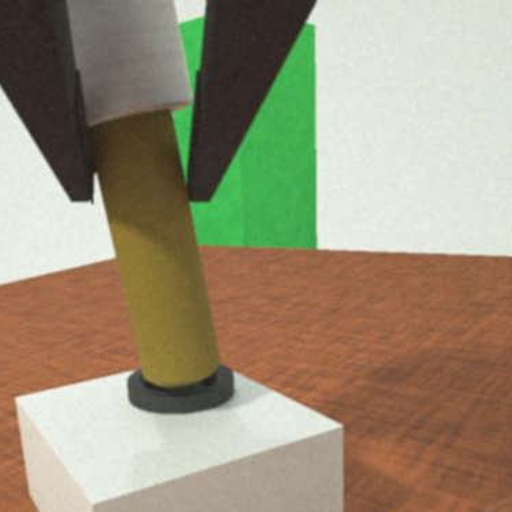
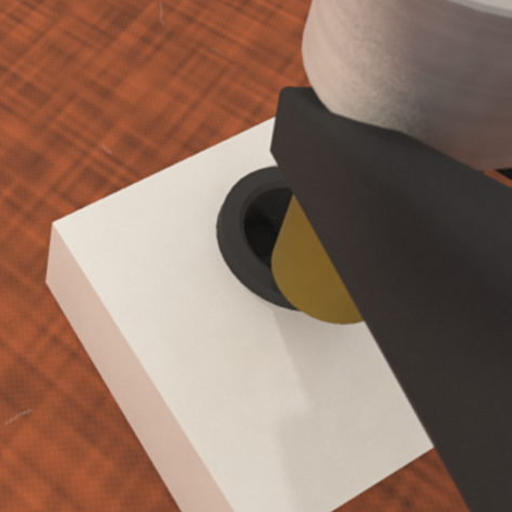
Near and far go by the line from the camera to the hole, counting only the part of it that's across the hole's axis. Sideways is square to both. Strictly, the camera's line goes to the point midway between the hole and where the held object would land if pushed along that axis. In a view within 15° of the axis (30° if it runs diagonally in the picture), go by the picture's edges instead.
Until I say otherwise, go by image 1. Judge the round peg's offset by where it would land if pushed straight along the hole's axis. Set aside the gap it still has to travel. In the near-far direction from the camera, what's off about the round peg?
It's too near the camera.

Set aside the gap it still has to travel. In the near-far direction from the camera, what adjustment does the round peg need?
Move it farther from the camera.

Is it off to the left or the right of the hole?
right

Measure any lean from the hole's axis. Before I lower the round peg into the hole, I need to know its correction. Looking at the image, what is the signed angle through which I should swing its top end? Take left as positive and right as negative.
-8°
